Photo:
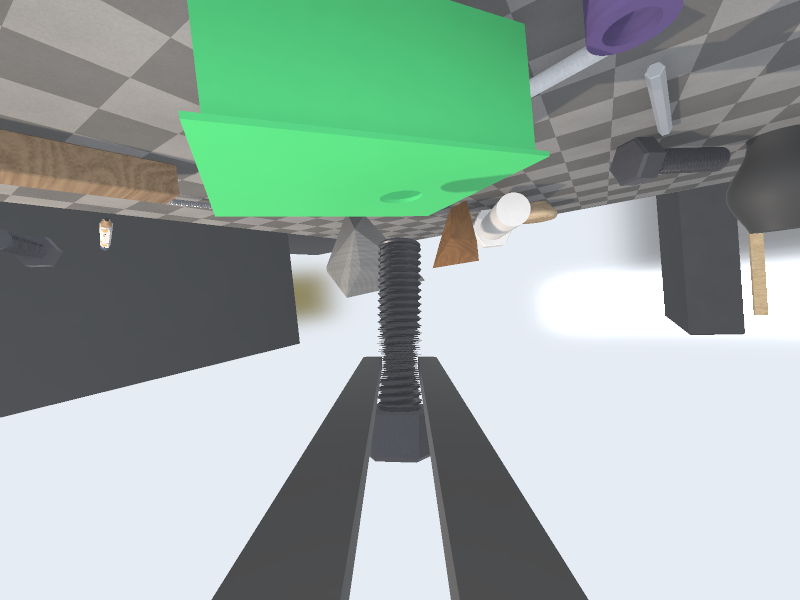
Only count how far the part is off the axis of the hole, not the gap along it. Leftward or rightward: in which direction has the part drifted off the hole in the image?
Leftward
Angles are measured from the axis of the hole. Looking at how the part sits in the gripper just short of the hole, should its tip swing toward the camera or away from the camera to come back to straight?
Its tip should swing 12° toward the camera.
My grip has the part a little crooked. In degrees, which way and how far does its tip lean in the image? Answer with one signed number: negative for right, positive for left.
-5°
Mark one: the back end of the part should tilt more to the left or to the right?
right
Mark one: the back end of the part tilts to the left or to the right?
left
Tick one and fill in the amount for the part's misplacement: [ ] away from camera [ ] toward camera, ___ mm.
Toward camera, 9.6 mm
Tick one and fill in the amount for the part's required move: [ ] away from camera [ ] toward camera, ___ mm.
Away from camera, 9.6 mm
